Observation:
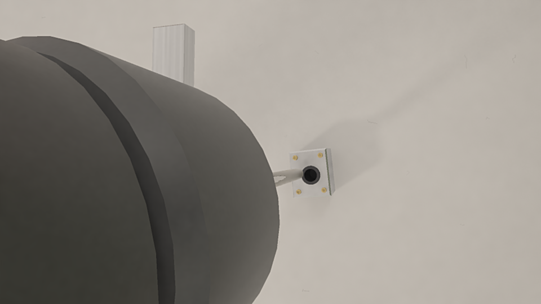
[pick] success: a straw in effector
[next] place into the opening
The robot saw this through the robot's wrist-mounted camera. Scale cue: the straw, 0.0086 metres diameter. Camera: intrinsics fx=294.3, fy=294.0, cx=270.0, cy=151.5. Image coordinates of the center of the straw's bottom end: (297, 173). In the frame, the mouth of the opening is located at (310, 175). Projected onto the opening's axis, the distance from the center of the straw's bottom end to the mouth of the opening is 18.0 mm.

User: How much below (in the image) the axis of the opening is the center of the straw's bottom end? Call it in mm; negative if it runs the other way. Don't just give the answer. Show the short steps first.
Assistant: Leading end at (297, 173), opening at (310, 175)
Gap along the axis ≈ 18.0 mm
Pushed straight in, it lands at (302, 172)
Its miss has a component of 2.9 px toward the top of the picture
Scale that way ≈ 1.19 px/mm
Offset = 2.9 / 1.19 = 2.4 mm
So: -2.4

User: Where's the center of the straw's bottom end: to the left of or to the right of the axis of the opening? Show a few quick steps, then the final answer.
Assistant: Leading end at (297, 173), opening at (310, 175)
Gap along the axis ≈ 18.0 mm
Pushed straight in, it lands at (302, 172)
Its miss has a component of 8.2 px left
Scale that way ≈ 1.18 px/mm
Offset = 8.2 / 1.18 = 6.9 mm
So: Left

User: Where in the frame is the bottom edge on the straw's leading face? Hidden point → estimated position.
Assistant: (297, 179)

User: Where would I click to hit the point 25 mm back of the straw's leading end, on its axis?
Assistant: (290, 175)

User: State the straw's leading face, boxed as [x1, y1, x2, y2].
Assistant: [292, 168, 303, 179]

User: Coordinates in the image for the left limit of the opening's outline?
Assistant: (304, 175)

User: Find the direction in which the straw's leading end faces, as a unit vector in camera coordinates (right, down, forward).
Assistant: [0.29, 0.02, 0.96]

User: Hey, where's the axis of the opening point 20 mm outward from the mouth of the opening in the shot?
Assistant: (306, 177)

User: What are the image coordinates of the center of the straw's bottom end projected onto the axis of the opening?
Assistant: (306, 177)

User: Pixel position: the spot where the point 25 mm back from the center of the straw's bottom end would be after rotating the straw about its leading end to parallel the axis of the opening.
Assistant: (290, 176)
